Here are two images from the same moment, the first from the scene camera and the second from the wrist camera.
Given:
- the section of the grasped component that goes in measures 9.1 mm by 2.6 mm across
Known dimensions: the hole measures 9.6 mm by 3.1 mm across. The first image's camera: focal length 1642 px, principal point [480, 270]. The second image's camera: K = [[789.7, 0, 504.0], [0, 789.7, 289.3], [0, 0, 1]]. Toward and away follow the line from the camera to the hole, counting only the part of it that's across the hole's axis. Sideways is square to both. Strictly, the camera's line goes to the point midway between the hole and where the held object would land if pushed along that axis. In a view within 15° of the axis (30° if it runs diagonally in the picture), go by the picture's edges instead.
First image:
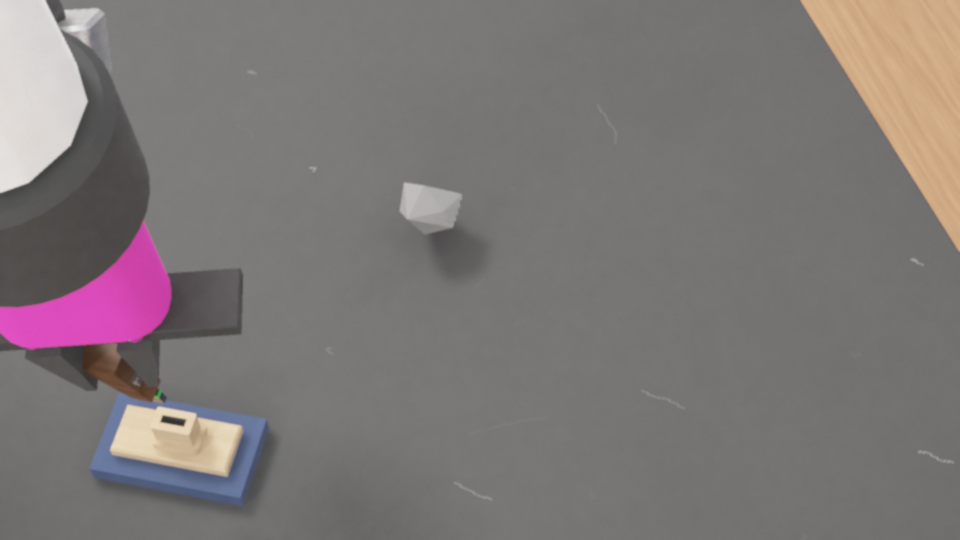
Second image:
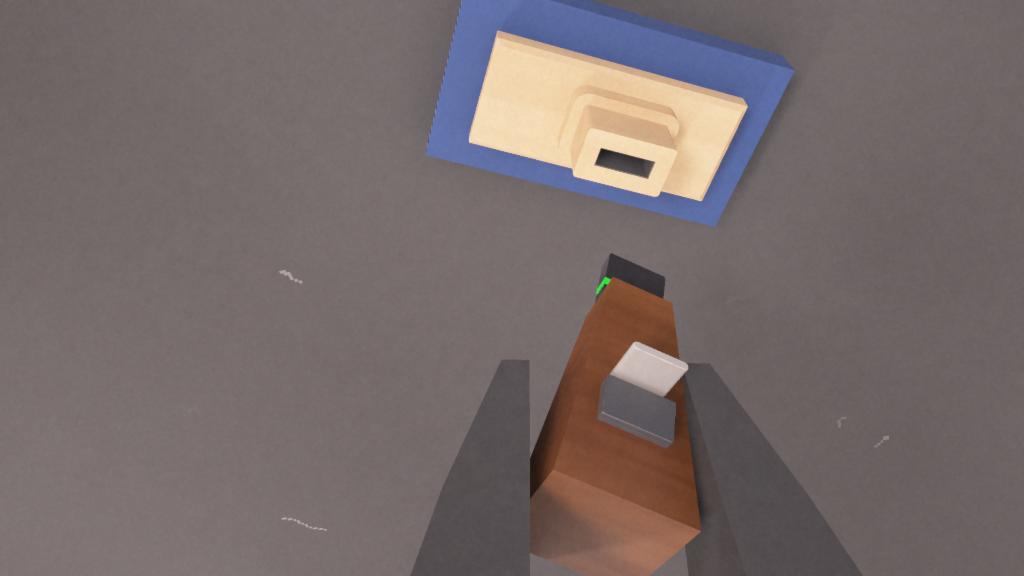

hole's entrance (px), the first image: [173, 420]
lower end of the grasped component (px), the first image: [155, 398]
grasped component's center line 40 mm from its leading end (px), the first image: [108, 354]
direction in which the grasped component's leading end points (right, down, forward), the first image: [0.24, 0.45, 0.86]
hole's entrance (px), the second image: [624, 163]
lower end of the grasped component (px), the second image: [634, 270]
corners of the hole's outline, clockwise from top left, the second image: [601, 148], [654, 162], [647, 178], [595, 164]
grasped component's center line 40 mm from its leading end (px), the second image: [599, 498]
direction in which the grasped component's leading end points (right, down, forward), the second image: [0.22, -0.65, 0.73]
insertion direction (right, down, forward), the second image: [0.00, -0.59, 0.81]
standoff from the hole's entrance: 25.6 mm
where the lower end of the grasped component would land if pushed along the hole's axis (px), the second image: [615, 186]
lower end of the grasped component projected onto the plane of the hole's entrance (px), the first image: [169, 431]
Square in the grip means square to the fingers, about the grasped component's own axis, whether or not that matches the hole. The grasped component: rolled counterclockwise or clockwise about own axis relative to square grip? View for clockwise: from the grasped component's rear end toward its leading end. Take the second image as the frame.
clockwise
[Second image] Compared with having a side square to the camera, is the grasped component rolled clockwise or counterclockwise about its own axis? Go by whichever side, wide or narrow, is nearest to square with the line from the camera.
clockwise
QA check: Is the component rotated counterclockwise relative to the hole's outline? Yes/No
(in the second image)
No
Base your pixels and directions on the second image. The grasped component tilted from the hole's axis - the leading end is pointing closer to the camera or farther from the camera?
closer
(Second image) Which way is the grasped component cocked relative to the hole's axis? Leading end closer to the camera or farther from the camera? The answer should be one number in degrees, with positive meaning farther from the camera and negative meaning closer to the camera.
-2
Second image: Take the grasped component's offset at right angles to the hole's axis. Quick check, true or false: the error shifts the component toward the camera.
False
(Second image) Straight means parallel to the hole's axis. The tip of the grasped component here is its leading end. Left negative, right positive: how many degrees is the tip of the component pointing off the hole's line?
13°
